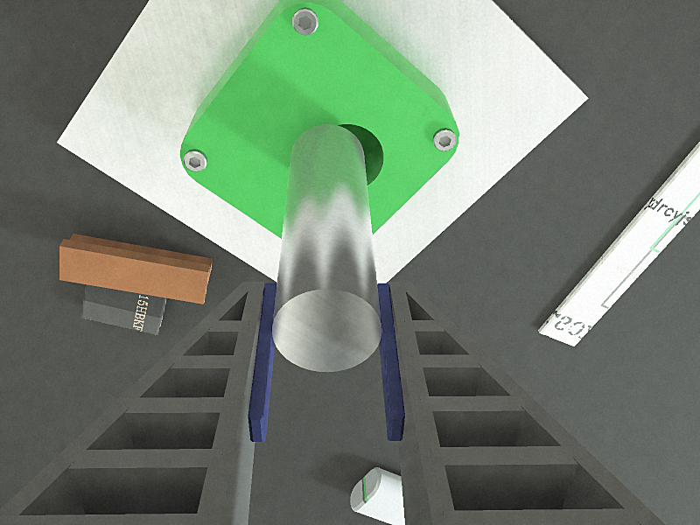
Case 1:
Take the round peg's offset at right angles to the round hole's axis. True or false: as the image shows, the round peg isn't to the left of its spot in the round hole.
False

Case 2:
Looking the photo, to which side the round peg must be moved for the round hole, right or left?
Right

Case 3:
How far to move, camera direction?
1.4 mm away from the camera.

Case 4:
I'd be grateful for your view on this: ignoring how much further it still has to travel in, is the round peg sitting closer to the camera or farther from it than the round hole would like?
closer

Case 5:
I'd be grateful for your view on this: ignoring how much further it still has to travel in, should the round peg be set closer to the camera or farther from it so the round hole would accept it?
farther
